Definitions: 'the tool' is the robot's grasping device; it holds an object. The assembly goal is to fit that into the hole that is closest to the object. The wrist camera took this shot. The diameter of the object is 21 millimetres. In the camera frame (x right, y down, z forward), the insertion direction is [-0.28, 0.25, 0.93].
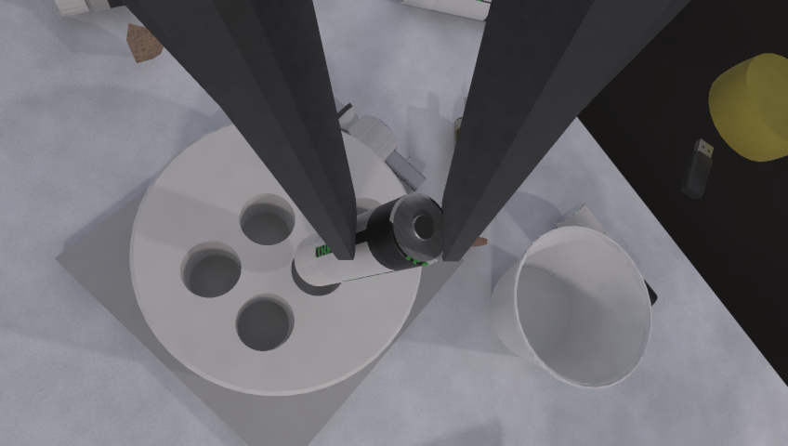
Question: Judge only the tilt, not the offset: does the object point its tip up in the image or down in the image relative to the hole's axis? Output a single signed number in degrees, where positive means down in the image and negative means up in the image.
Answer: -2
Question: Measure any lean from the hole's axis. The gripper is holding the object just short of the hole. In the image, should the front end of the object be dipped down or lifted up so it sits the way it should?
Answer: down
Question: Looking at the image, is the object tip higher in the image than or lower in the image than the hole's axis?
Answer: Higher
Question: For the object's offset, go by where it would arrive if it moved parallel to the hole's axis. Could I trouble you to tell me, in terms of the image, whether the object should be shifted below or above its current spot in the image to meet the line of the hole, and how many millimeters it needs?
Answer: Below, 1.5 mm
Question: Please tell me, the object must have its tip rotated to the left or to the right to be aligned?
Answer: To the right.
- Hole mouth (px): (318, 268)
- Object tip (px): (318, 260)
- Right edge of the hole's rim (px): (345, 270)
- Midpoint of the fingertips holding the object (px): (398, 235)
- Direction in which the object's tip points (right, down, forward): [-0.55, 0.19, 0.81]
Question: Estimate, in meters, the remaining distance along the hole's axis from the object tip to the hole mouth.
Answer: Hard to tell from nearly end-on: about 0.0000 to 0.0190 m. A look from the side would settle it.
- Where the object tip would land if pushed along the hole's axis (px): (314, 265)
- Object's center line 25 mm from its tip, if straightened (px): (327, 247)
